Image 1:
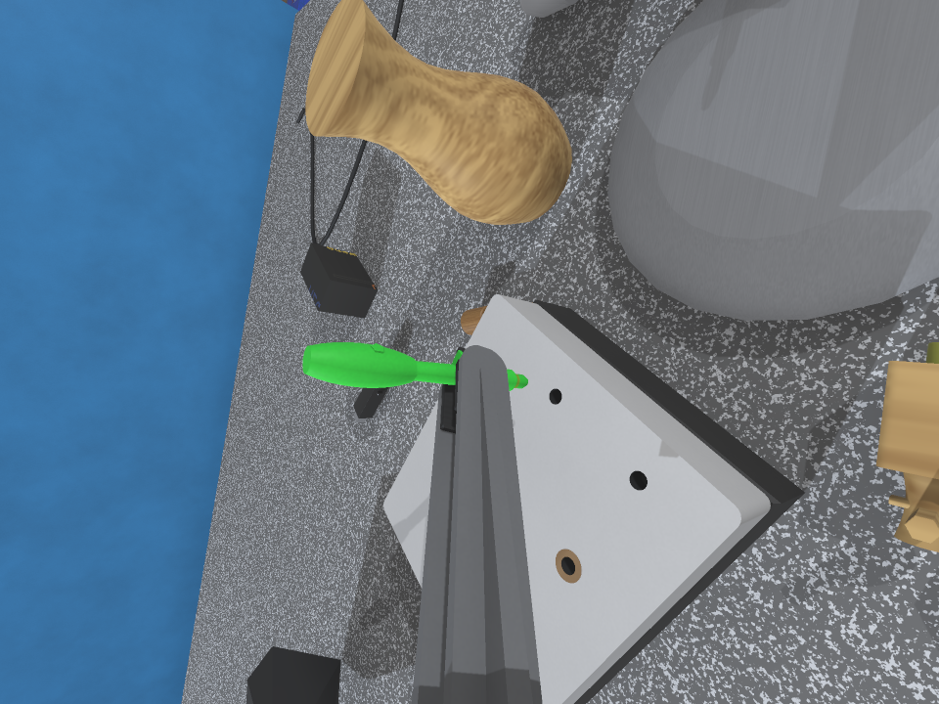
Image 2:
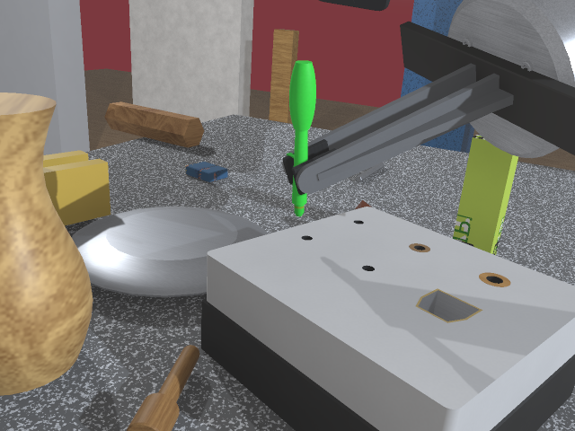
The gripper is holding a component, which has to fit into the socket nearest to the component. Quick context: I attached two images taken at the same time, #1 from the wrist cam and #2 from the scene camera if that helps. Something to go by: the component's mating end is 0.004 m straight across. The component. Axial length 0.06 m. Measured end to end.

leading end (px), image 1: [525, 382]
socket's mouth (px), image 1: [555, 396]
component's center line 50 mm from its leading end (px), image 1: [354, 364]
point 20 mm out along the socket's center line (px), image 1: [508, 394]
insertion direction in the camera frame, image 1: [0.75, 0.09, 0.66]
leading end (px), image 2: [298, 215]
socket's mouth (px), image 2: [306, 238]
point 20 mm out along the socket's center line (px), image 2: [310, 192]
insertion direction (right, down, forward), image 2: [-0.07, 0.93, 0.36]
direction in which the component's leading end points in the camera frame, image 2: [-0.02, 0.89, 0.46]
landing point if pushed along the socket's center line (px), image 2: [297, 239]
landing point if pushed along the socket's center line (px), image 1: [548, 383]
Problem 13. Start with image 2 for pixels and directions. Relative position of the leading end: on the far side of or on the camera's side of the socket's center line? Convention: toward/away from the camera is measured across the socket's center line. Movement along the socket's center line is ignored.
camera's side
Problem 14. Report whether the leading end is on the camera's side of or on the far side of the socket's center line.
camera's side
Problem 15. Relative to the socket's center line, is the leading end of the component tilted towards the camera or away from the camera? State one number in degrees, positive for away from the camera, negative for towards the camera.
6.1
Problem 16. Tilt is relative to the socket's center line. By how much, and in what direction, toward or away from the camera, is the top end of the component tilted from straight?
6.1° toward the camera
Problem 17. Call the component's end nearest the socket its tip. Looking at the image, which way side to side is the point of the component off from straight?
Right
